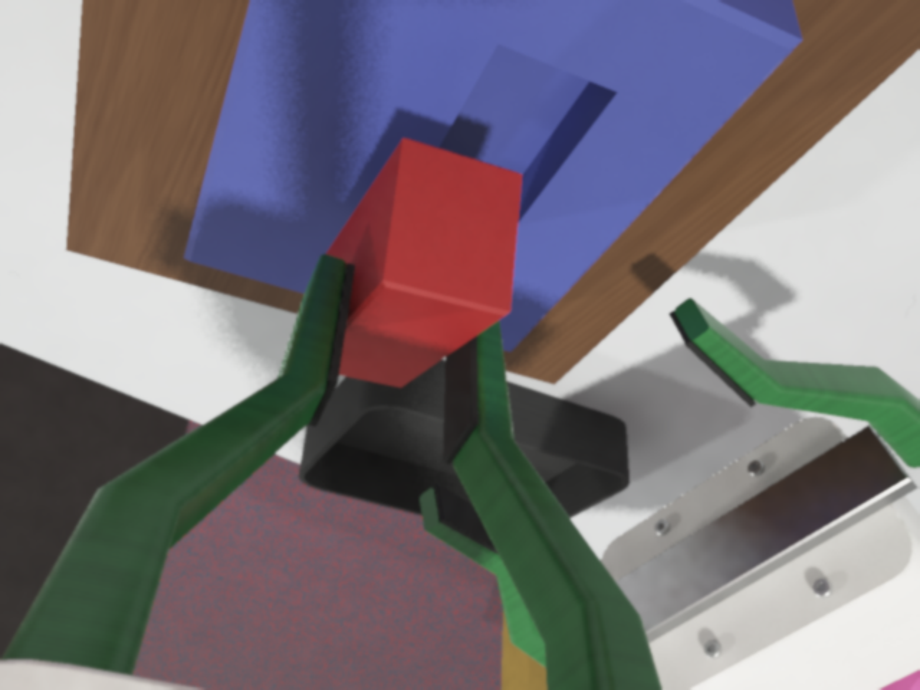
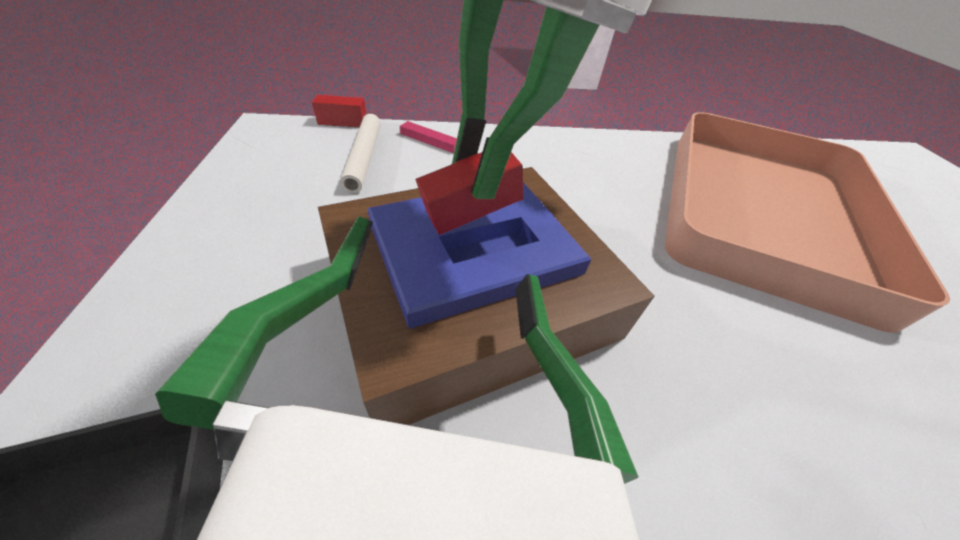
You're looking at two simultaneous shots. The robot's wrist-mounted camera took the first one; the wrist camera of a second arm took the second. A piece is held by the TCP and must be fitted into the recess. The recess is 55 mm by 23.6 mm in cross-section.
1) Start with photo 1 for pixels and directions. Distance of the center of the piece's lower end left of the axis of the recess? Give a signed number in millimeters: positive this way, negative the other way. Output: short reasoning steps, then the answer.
Leading end at (411, 217), recess at (491, 170)
Gap along the axis ≈ 14.4 mm
Pushed straight in, it lands at (417, 162)
Its miss has a component of 74.9 px left
Scale that way ≈ 5.04 px/mm
Offset = 74.9 / 5.04 = 14.9 mm
=> 14.9
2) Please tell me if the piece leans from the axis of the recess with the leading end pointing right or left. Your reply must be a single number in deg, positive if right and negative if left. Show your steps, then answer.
Leading end at (411, 217)
20 mm back along its center line: (398, 316)
If it were straight, that would be at (401, 303)
The difference has a component of 3.7 px left
At about 5.6 px/mm, that's 3.7 / 5.6 = 0.7 mm
Its back end leans asin(0.7 / 20) = 2° that way, so its leading end points right
=> 2
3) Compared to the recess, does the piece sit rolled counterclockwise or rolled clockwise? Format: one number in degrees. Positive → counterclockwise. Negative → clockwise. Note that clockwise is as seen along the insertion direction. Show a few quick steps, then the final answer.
Across its leading end, its midline runs from (361, 203) to (459, 230)
Matched to the recess, that would run from (361, 203) to (459, 230)
So it's rolled about 0°
=> 0
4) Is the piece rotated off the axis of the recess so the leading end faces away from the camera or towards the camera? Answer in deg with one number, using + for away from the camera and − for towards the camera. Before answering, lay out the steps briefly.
If it were straight, the piece would be seen about 49° from end-on
It's seen about 63° from end-on
Its back end leans 63 - 49 = 14° away from the camera, so its leading end points towards the camera
=> -14
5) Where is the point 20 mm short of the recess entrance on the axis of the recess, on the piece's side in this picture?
(488, 248)
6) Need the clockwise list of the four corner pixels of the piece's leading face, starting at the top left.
(406, 137), (517, 171), (415, 275), (328, 253)
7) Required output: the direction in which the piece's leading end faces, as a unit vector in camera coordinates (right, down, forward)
[0.10, -0.94, 0.32]
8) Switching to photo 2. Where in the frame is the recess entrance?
(489, 238)
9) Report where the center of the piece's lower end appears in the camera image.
(474, 206)
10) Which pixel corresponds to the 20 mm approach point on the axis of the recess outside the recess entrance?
(493, 211)
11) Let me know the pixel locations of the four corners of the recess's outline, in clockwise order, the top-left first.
(438, 236), (521, 216), (540, 240), (453, 263)
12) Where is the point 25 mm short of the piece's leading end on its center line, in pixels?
(468, 172)
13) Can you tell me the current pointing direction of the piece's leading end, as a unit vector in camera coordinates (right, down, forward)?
[0.13, 0.55, 0.83]
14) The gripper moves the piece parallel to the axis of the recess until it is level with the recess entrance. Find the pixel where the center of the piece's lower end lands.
(472, 225)
